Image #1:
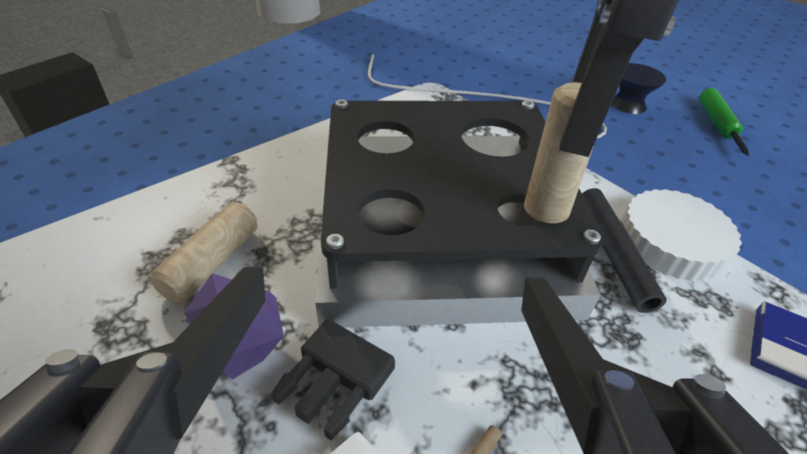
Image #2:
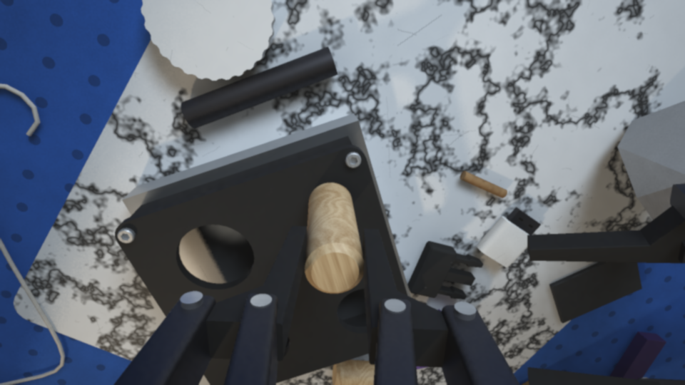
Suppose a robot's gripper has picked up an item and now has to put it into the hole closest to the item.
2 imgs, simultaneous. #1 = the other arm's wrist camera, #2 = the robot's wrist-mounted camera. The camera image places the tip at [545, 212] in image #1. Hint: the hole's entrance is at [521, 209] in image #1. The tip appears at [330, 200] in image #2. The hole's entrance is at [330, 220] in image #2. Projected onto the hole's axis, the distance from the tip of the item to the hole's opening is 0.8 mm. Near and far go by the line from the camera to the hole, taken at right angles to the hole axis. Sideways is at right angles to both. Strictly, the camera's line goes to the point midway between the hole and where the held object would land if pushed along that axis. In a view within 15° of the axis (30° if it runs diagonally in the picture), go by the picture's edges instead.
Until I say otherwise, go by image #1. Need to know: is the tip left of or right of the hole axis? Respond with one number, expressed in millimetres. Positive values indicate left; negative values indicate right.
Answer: -9.6

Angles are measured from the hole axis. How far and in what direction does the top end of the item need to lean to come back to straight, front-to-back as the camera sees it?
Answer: 3° toward the camera

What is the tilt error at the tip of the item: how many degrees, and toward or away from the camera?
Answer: 3° toward the camera

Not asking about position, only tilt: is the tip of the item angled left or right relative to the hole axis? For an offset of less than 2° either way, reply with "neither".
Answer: neither

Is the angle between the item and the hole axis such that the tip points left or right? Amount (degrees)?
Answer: 1° right
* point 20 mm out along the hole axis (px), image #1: [532, 170]
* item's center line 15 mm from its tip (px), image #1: [554, 182]
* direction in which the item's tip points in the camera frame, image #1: [-0.04, 0.75, 0.66]
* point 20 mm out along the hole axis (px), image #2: [334, 243]
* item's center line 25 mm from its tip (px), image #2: [332, 228]
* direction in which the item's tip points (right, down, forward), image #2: [-0.06, -0.39, 0.92]
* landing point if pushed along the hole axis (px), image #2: [330, 200]
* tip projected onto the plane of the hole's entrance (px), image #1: [545, 213]
